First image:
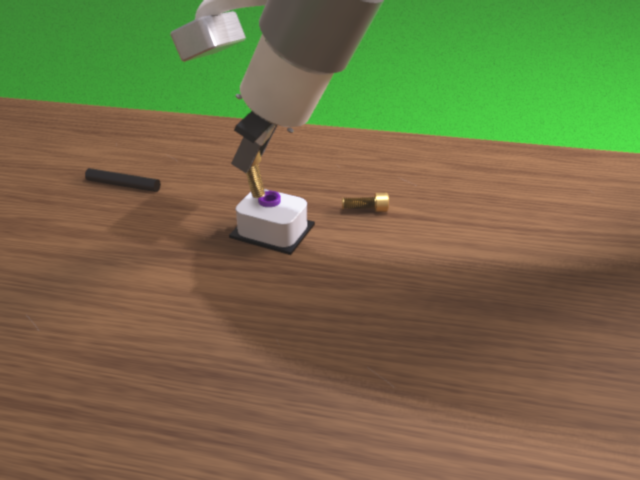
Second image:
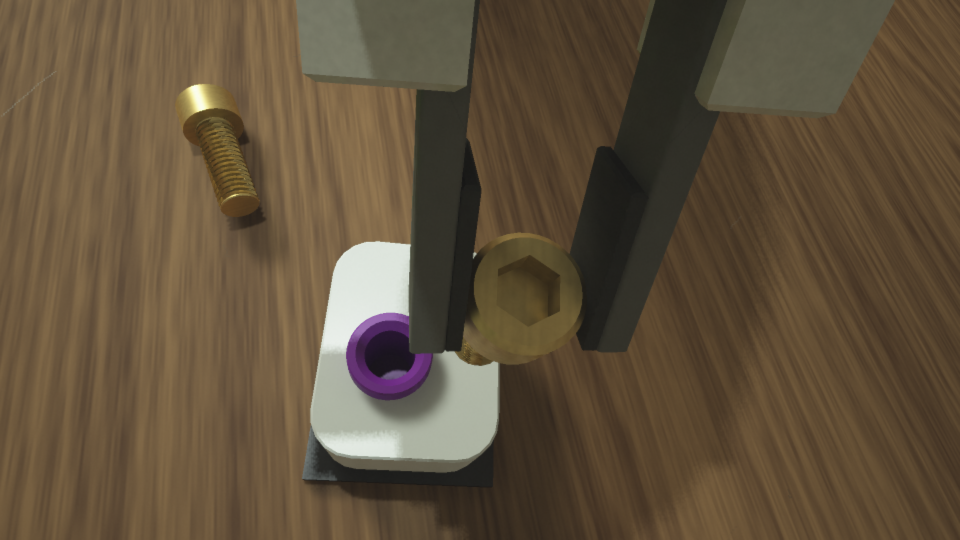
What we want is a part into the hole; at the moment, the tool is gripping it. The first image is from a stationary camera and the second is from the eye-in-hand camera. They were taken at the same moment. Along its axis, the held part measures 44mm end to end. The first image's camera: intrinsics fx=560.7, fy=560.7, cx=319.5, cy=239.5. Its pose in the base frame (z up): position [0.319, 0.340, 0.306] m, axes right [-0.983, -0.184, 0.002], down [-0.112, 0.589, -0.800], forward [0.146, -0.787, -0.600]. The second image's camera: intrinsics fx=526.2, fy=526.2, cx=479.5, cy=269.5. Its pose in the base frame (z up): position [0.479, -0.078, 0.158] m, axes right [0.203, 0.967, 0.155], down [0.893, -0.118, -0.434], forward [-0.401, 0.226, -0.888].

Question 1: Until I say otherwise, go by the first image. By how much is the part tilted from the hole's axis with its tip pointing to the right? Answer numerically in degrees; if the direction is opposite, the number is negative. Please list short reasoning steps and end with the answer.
Tip at (258, 195)
20 mm back along its center line: (253, 174)
If it were straight, that would be at (256, 174)
The difference has a component of 3.5 px to the left
At about 1.19 px/mm, that's 3.5 / 1.19 = 2.9 mm
Its top leans asin(2.9 / 20) = 8° that way, so its tip points to the right
=> 8

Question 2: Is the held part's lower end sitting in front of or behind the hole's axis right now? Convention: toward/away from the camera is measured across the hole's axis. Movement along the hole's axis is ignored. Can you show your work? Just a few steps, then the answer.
The first image: tip at (258, 195), hole at (269, 196)
The second image: tip at (477, 339), hole at (390, 352)
Let g be the gap along the axis, d the offset away from the first image's camera, and s the offset to the right in the first image
s ≈ -9.5 mm
In the first image it looks 1.8 mm out along the axis: 0.85 g + 0.53 d + 0.01 s = 1.8
In the second image it looks 19.2 mm across the axis (right is positive): -0.9 d - 0.43 s = 19.2
Solving: g = 12.7 mm, d = -16.8 mm
=> in front

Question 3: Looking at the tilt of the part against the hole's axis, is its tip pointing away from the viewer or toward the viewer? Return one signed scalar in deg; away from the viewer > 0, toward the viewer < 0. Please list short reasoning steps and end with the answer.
If it were straight, the part would be seen about 58° from end-on
It's seen about 62° from end-on
Its top leans 62 - 58 = 4° away from the viewer, so its tip points toward the viewer
=> -4
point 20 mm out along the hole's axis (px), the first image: (268, 177)
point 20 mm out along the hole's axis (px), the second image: (390, 323)
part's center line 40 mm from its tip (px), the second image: (522, 296)
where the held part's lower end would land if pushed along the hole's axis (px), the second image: (469, 356)
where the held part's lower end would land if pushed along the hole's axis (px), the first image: (259, 207)
